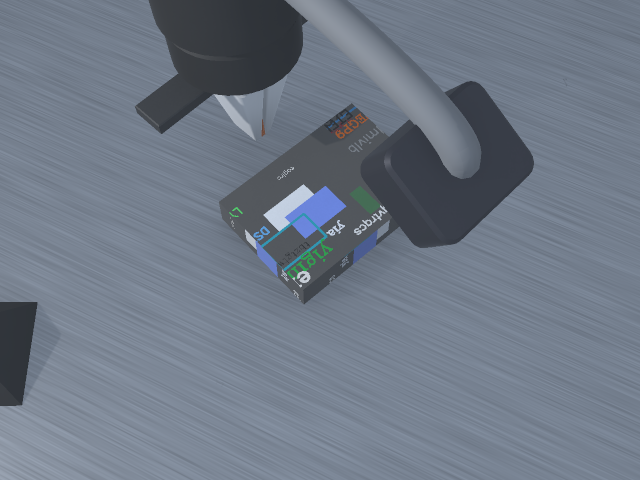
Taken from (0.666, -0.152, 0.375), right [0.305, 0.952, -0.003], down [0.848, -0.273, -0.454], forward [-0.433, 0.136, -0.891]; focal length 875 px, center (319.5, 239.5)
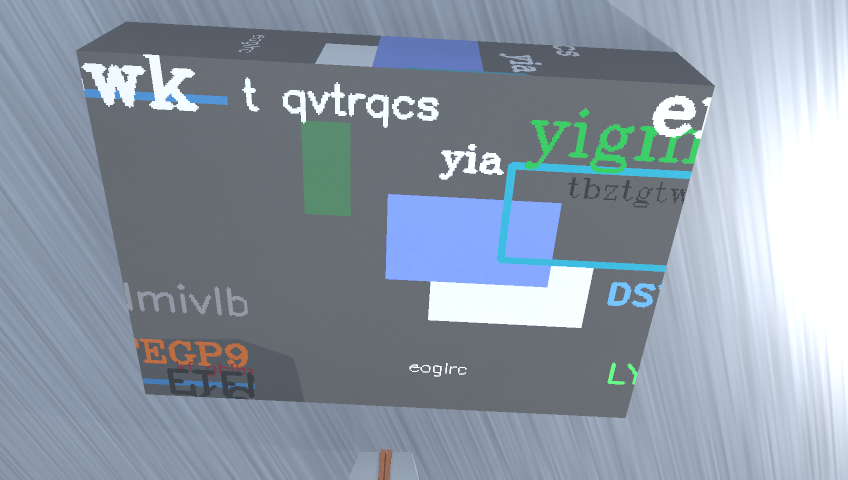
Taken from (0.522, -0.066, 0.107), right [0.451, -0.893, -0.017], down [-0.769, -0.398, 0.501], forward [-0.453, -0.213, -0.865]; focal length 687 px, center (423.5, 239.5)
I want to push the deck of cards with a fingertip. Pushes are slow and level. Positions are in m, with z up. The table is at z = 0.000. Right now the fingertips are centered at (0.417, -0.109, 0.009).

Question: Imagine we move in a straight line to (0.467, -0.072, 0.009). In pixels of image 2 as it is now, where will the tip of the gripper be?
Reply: (315, 214)

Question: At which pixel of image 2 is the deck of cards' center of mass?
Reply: (394, 234)

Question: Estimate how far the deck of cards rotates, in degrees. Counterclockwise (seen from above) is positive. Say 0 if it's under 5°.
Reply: -17
